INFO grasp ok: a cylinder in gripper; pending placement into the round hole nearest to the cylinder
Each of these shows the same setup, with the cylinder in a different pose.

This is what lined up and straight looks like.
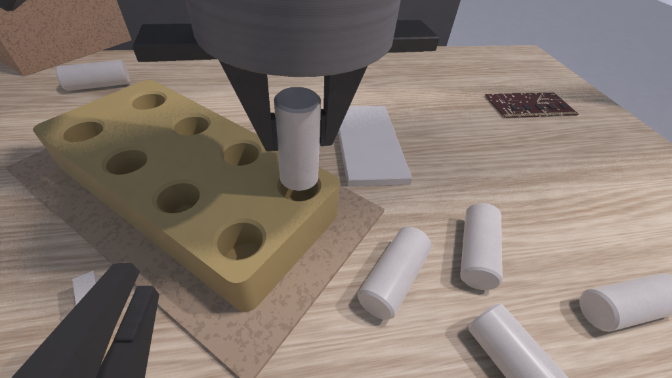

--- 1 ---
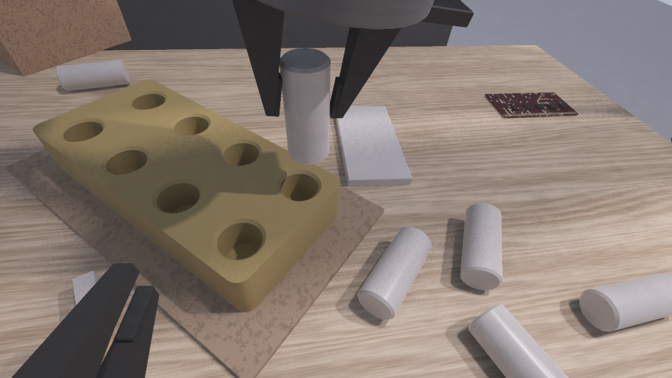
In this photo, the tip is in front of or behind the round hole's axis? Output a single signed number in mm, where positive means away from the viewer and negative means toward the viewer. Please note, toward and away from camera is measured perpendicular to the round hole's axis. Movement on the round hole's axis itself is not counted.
0.7
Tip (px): (308, 152)

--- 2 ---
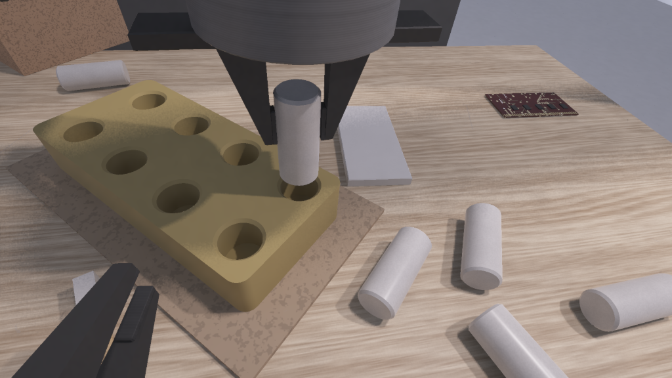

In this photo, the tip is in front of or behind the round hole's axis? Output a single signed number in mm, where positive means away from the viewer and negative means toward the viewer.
0.0
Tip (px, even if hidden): (299, 173)

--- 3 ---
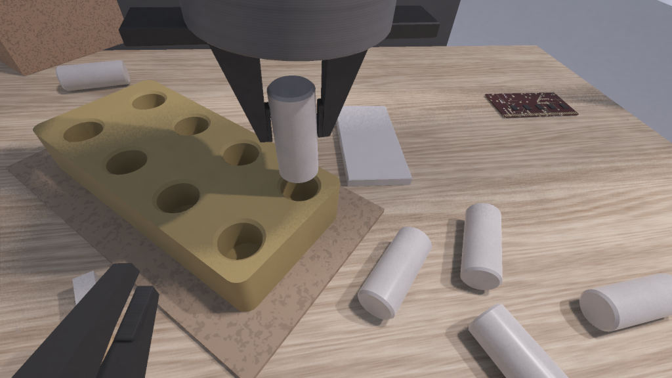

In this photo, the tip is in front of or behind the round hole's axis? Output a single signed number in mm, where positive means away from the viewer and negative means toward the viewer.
0.1
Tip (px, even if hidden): (299, 170)

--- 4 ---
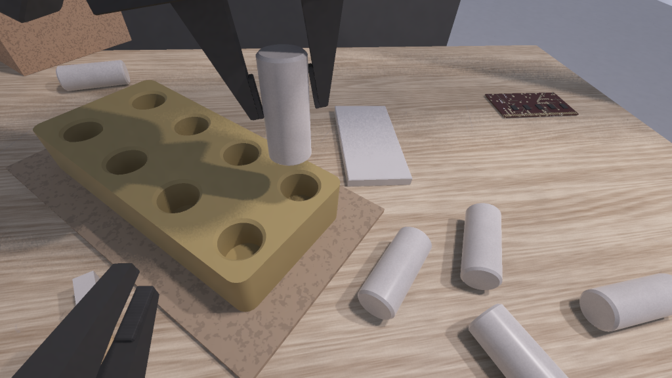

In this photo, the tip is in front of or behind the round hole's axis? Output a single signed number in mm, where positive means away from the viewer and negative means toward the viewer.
-3.3
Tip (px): (290, 155)

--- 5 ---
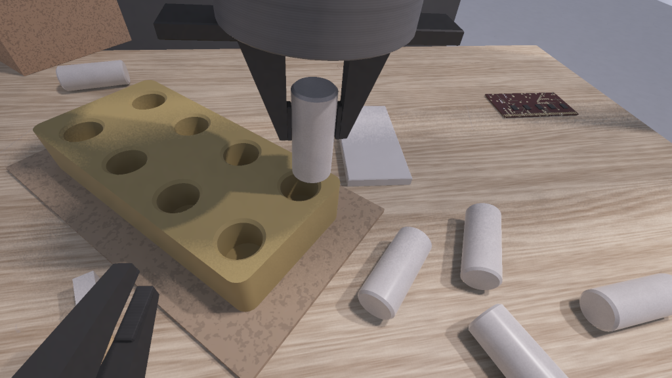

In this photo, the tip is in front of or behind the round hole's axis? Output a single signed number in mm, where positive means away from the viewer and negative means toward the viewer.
1.0
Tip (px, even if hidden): (311, 171)

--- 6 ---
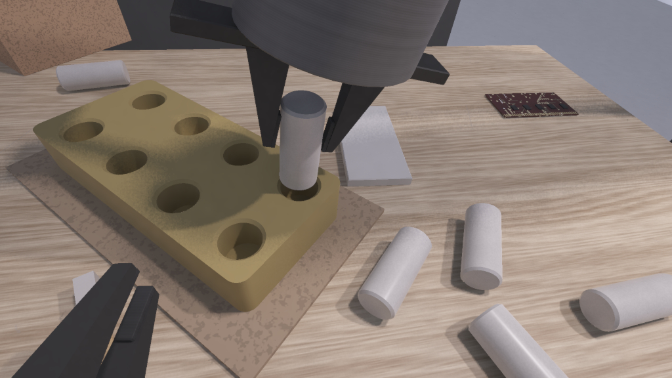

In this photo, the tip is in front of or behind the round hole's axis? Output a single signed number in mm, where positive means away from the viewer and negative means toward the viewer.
3.0
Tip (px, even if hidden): (298, 177)

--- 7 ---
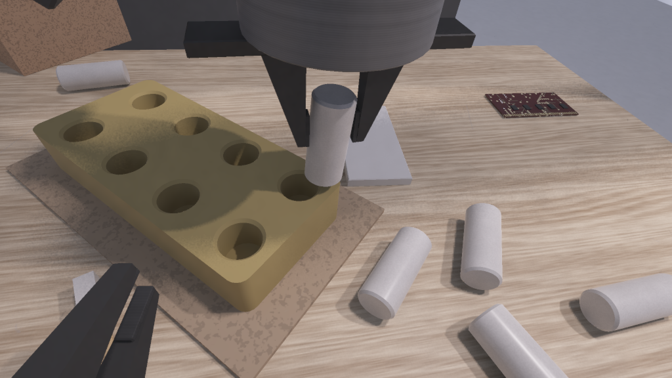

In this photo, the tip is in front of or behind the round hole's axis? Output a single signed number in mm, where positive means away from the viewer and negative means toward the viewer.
2.3
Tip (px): (323, 174)
